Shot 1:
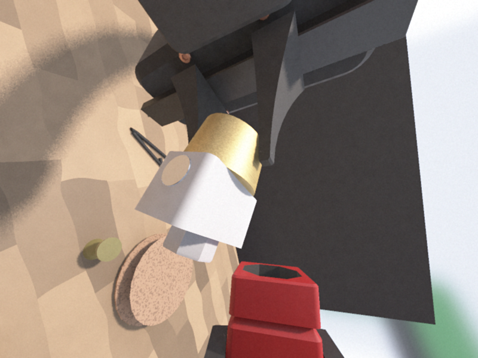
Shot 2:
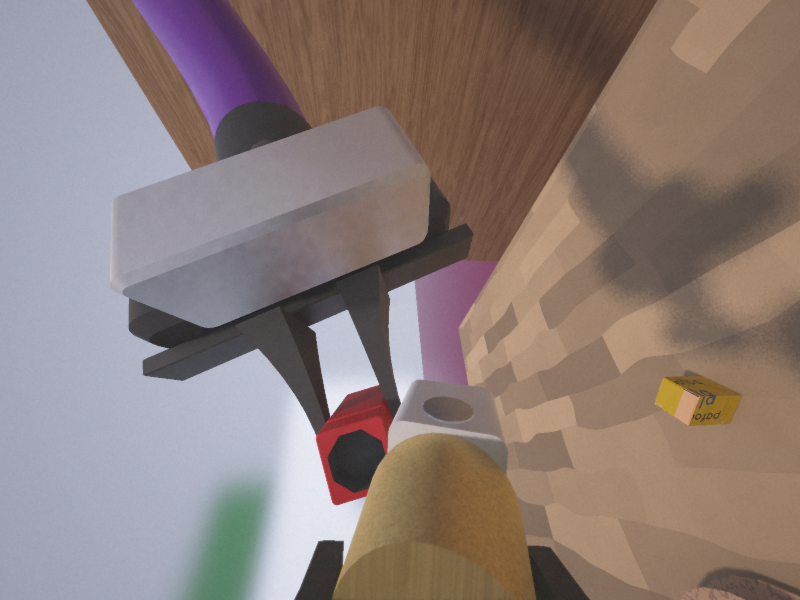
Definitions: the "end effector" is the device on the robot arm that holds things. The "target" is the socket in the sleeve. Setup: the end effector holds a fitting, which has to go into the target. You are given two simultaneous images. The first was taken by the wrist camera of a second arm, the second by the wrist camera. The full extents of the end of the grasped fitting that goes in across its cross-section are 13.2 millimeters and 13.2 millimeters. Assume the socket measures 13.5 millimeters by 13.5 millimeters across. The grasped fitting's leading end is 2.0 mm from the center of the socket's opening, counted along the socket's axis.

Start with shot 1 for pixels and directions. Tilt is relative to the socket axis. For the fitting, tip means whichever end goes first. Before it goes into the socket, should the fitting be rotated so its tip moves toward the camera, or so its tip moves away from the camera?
It should be rotated so its tip moves away from the camera.
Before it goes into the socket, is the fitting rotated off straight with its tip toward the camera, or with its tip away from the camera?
It's rotated with its tip toward the camera.
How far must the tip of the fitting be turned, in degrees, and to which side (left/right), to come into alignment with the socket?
16 degrees, right
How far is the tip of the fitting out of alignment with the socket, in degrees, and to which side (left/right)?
16 degrees, left
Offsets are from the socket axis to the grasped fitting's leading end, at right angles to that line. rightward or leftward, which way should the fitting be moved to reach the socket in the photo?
rightward
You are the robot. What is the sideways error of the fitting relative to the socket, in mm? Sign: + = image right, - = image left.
-21.9 mm
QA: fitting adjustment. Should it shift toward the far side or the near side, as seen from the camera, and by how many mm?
Near side, 3.8 mm
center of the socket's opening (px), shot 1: (270, 270)
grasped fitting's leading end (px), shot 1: (186, 253)
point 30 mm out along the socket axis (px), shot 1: (271, 159)
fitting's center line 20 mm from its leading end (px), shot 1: (215, 186)
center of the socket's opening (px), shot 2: (357, 460)
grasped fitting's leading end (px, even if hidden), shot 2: (448, 436)
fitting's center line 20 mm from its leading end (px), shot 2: (441, 509)
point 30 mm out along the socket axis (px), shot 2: (318, 585)
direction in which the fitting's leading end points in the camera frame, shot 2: [0.22, -0.09, 0.97]
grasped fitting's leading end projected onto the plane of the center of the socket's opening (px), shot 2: (446, 432)
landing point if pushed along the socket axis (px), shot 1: (185, 261)
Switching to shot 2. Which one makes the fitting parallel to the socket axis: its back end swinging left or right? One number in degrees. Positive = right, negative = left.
13
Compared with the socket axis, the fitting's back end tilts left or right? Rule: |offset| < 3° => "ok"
left
